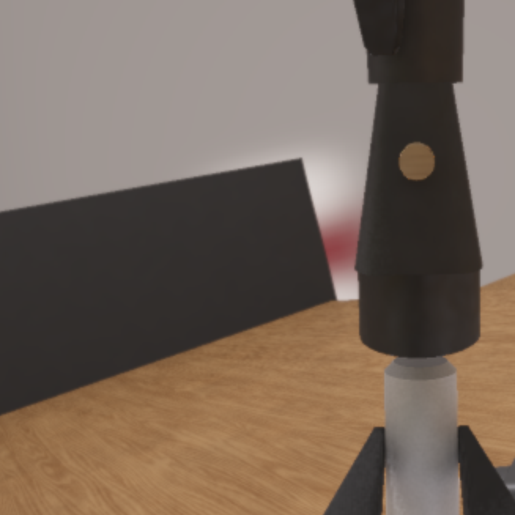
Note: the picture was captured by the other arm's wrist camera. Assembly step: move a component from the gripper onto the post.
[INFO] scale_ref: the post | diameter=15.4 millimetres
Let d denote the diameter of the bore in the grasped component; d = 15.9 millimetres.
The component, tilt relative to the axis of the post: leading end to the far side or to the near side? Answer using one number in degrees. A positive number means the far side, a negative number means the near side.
9
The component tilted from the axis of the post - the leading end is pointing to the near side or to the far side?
far side
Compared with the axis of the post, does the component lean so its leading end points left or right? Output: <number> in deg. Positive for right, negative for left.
0
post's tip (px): (420, 360)
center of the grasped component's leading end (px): (420, 334)
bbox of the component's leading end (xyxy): [359, 314, 480, 358]
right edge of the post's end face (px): (447, 359)
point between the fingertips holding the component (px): (406, 57)
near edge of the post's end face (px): (420, 367)
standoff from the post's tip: 5 mm
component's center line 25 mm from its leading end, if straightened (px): (418, 216)
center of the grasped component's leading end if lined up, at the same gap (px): (419, 334)
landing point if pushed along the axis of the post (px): (420, 360)
